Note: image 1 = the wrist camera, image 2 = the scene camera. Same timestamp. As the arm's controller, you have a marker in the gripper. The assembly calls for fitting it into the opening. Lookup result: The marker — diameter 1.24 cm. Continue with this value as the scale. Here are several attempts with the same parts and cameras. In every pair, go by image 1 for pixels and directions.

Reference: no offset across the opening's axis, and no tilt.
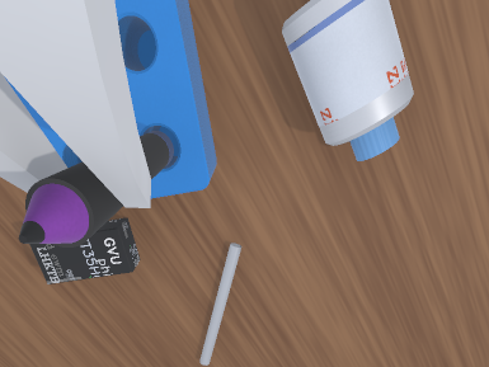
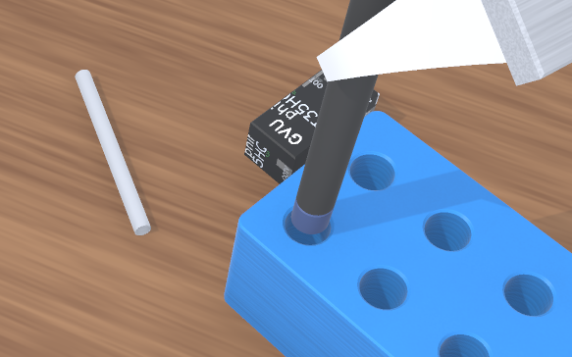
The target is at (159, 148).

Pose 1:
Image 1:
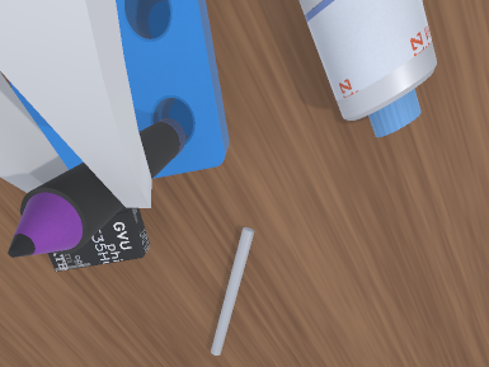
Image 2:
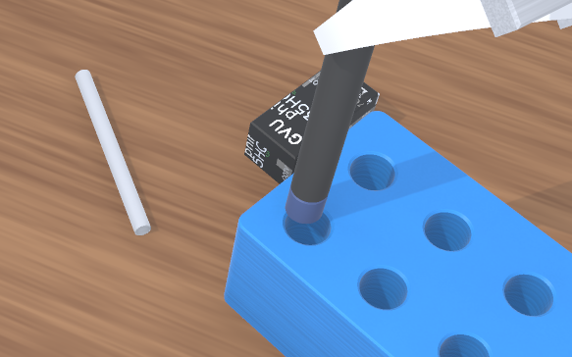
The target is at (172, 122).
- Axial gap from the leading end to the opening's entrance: 0.6 mm

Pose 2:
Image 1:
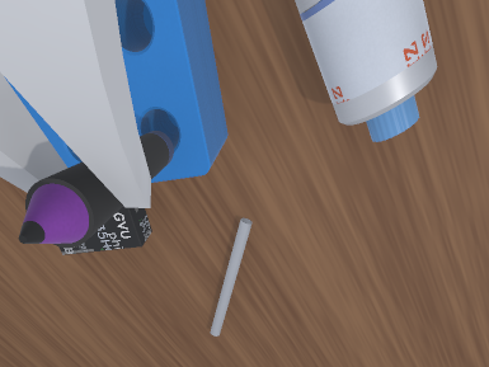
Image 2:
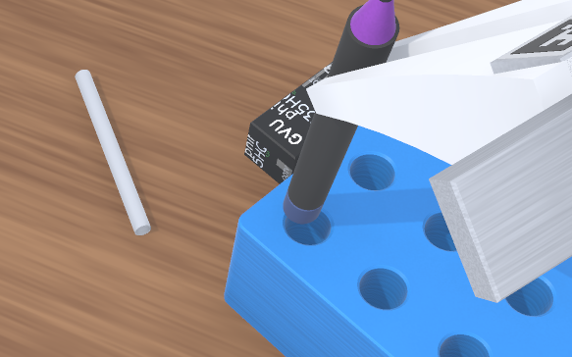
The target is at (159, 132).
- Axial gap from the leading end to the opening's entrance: 3.2 mm

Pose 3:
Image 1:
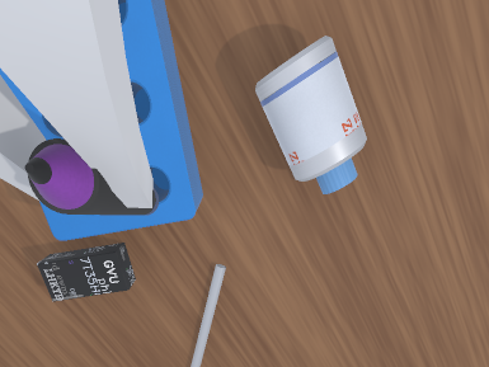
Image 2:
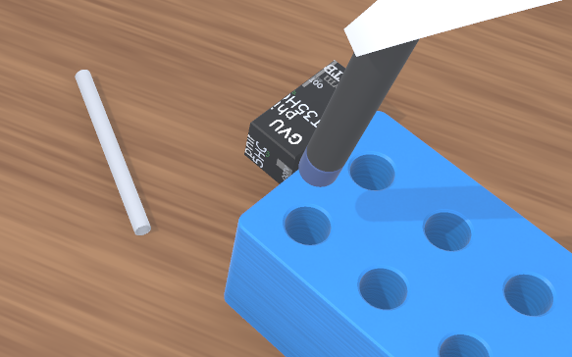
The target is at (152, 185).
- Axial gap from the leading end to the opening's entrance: 29.3 mm

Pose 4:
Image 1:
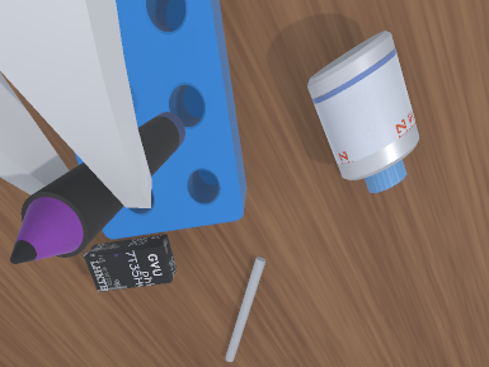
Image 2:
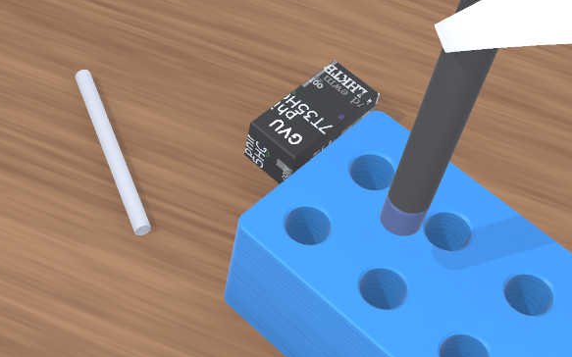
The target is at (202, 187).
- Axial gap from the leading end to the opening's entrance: 28.7 mm
